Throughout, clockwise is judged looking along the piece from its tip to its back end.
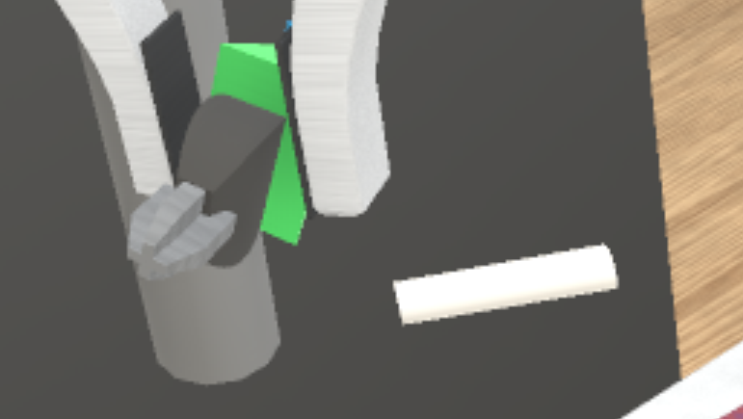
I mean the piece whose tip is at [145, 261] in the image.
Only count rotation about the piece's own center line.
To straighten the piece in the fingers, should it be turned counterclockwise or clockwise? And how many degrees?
Counterclockwise, 21 deg
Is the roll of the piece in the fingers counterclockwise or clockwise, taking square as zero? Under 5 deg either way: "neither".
Clockwise
